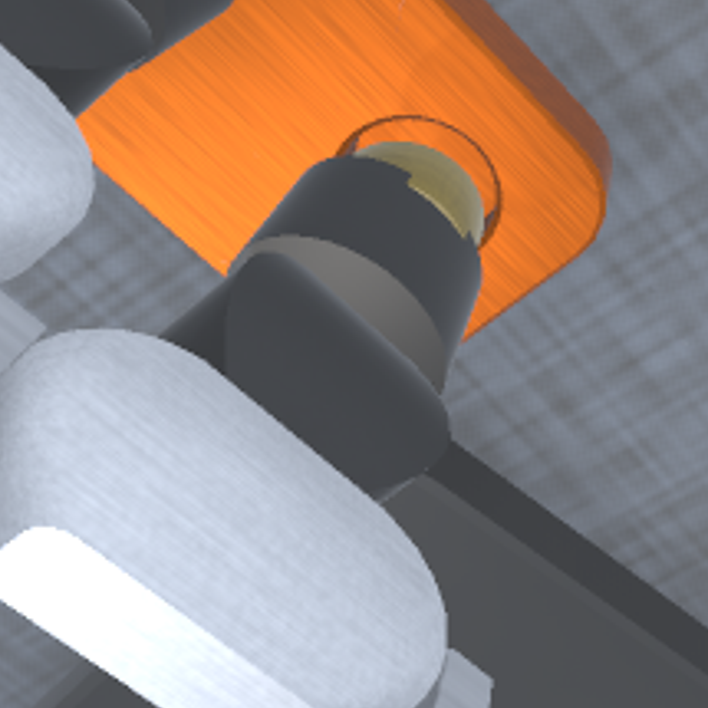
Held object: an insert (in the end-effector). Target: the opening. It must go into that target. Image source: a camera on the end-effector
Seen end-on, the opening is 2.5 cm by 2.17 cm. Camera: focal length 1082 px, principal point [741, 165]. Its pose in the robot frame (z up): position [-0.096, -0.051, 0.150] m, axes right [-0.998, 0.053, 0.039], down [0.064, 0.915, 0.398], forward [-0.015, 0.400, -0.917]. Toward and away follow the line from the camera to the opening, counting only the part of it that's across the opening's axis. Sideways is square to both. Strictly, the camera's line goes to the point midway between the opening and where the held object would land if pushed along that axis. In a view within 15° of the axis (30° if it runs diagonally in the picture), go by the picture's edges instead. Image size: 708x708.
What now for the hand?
It's lined up and straight, so guide it straight in.
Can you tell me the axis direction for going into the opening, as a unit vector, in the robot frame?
[0.00, 0.00, -1.00]
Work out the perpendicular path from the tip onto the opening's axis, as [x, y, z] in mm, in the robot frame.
[0.0, 0.0, 0.0]
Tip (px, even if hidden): [407, 209]
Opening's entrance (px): [415, 195]
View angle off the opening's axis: 29°
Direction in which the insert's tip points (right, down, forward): [-0.04, -0.40, 0.92]
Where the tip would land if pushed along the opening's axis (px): [415, 195]
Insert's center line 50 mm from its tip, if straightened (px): [274, 447]
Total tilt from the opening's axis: 0°
